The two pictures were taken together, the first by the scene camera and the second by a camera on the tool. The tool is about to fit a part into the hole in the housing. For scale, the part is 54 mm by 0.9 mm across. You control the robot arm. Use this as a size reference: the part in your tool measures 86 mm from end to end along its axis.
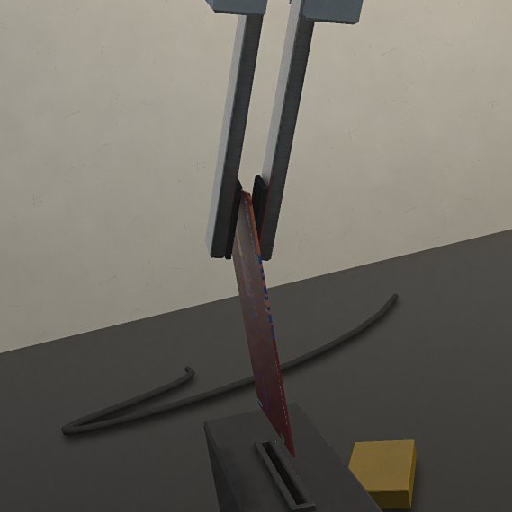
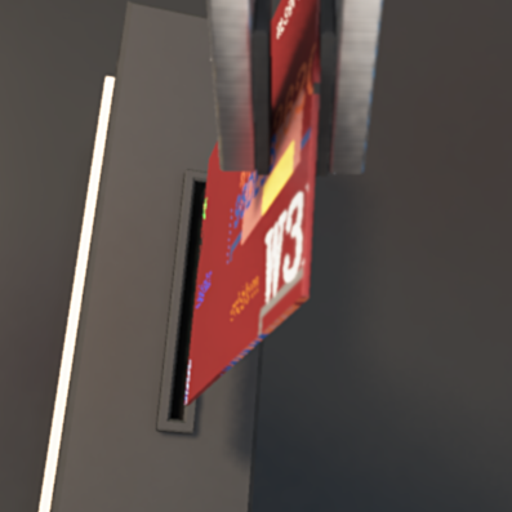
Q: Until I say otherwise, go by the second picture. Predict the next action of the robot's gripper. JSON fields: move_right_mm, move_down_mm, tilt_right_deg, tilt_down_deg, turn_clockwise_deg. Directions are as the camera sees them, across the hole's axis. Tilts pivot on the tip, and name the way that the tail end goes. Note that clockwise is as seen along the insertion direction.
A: {"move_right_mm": 0.5, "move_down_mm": -0.2, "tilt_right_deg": 0, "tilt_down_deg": 0, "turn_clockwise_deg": 0}
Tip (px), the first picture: [275, 428]
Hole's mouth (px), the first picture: [281, 469]
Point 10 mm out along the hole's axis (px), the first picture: [276, 442]
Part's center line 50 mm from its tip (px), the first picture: [251, 290]
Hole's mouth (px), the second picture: [190, 293]
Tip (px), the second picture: [199, 276]
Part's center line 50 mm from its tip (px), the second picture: [251, 190]
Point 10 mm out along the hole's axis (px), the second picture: [197, 282]
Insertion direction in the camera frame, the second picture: [-0.30, 0.34, 0.89]
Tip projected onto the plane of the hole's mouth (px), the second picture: [187, 294]
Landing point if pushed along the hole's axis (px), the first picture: [282, 468]
